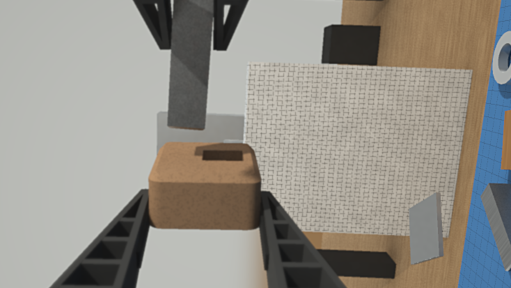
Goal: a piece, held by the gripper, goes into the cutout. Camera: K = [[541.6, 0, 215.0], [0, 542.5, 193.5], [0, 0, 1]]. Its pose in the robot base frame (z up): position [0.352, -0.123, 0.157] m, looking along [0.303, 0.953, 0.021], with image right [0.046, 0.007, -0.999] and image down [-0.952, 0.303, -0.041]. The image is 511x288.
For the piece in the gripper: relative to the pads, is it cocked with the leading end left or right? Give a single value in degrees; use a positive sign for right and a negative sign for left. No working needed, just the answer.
-4
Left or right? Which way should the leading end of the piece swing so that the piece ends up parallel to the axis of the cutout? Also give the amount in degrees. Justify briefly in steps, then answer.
Leading end at (186, 125)
30 mm back along its center line: (192, 40)
If it were straight, that would be at (186, 40)
The difference has a component of 5.3 px right
At about 2.88 px/mm, that's 5.3 / 2.88 = 1.8 mm
Its rear end leans asin(1.8 / 30) = 3° that way, so its leading end points left
Answer: 3° right
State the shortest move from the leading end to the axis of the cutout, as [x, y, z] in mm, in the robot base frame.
[1.6, 1.8, -13.5]
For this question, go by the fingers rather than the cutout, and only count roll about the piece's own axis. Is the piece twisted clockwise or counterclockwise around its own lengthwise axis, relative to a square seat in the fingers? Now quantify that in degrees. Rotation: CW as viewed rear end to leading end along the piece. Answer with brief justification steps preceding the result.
Across its leading end, its midline runs from (171, 124) to (202, 127)
Square in the fingers, that would run from (171, 124) to (202, 127)
So it's rolled about 0°
Answer: 0°
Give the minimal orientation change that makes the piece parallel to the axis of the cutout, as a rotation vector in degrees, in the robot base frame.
[-2, -3, 0]
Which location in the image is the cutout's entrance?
(223, 155)
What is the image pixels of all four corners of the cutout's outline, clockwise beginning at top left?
(203, 149), (242, 150), (244, 161), (202, 160)
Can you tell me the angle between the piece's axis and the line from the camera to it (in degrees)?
78
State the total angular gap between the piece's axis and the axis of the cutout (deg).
4
